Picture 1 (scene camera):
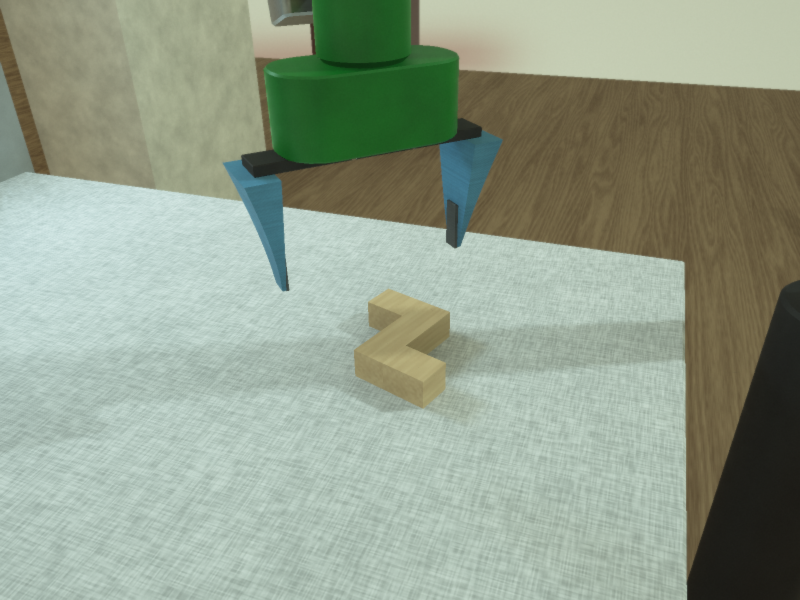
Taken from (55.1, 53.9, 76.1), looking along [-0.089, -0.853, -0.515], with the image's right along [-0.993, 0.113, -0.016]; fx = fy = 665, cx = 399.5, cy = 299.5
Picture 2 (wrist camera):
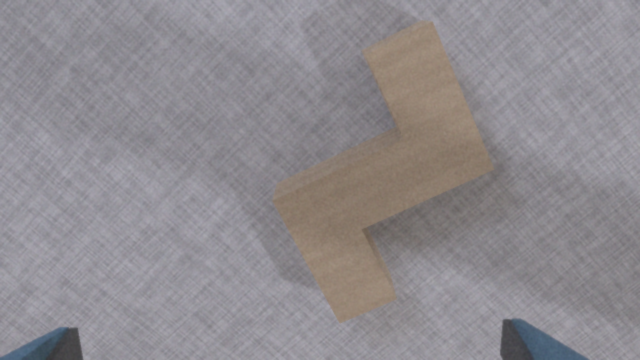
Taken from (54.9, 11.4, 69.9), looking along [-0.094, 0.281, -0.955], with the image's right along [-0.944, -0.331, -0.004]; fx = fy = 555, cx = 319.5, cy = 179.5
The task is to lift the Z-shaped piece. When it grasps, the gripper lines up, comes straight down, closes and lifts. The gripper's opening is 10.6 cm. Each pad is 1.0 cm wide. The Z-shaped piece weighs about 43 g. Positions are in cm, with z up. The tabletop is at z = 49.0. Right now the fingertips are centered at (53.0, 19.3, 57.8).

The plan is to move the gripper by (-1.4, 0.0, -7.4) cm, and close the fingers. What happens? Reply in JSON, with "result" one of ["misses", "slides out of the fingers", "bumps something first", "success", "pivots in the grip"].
{"result": "success"}

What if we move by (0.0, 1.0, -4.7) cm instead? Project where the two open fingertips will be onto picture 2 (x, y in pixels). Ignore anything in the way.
(132, 287) and (446, 281)

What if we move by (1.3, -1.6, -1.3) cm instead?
(66, 250) and (465, 241)
